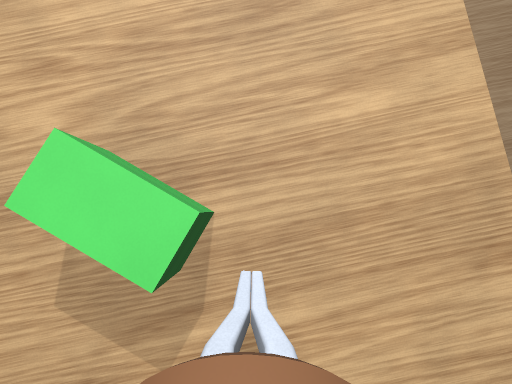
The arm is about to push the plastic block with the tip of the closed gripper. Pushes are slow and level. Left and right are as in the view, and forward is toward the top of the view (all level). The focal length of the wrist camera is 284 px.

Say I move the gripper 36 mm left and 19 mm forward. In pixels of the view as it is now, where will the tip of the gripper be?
(175, 237)

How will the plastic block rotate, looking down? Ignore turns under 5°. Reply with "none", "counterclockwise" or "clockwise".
none
